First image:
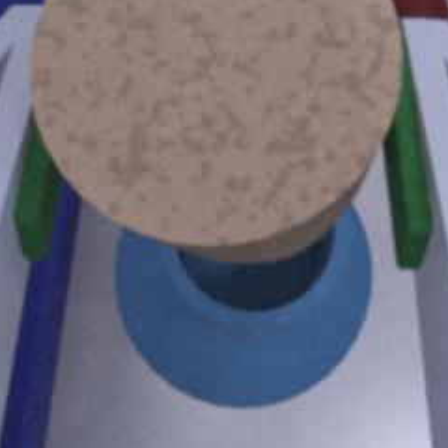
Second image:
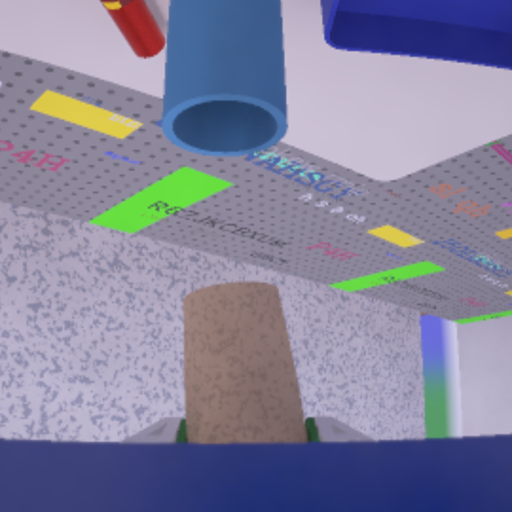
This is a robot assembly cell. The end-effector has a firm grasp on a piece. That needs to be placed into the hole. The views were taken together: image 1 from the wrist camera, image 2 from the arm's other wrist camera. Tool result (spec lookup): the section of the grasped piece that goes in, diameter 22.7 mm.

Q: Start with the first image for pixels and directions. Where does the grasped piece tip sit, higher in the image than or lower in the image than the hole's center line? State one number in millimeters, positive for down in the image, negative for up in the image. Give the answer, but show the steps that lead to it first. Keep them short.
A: Tip at [256, 168], hole at [254, 227]
Gap along the axis ≈ 38.2 mm
Pushed straight in, it lands at [246, 219]
Its miss has a component of 7.4 px up in the image
Scale that way ≈ 7.02 px/mm
Offset = 7.4 / 7.02 = 1.1 mm
Final answer: -1.1

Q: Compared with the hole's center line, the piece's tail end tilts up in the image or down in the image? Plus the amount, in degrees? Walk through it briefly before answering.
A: Tip at [256, 168]
30 mm back along its center line: [229, 95]
If it were straight, that would be at [272, 89]
The difference has a component of 5.8 px down in the image
At about 12.9 px/mm, that's 5.8 / 12.9 = 0.4 mm
Its tail end leans asin(0.4 / 30) = 1° that way, so its tip points up in the image
Final answer: 1° down

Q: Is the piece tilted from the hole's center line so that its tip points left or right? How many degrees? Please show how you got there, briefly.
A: Tip at [256, 168]
30 mm back along its center line: [229, 95]
If it were straight, that would be at [272, 89]
The difference has a component of 42.8 px left
At about 13.36 px/mm, that's 42.8 / 13.36 = 3.2 mm
Its tail end leans asin(3.2 / 30) = 6° that way, so its tip points right
Final answer: 6° right

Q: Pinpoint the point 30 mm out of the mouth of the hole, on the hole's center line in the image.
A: [264, 191]

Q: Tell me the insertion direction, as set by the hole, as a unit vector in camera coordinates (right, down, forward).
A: [-0.04, 0.35, 0.93]

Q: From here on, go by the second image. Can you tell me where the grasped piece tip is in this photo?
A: [230, 296]

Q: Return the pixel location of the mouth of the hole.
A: [224, 128]

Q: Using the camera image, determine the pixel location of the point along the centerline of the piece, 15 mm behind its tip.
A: [239, 369]

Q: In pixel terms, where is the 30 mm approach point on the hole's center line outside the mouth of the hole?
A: [224, 255]

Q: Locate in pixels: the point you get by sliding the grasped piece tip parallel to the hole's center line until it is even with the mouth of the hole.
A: [230, 130]

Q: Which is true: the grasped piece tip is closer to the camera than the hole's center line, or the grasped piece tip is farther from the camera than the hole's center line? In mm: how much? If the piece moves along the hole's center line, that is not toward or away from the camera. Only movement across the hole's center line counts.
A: 1.0 mm farther

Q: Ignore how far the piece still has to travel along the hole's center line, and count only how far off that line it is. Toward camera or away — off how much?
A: 1.0 mm away from the camera.
